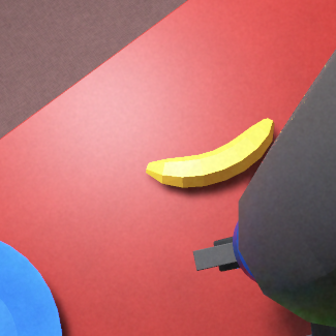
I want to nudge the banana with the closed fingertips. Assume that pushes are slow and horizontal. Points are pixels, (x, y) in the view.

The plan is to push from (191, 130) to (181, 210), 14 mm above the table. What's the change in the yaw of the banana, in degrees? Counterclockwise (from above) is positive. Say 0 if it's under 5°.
46

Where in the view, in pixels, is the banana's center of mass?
(217, 160)

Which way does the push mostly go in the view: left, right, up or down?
down
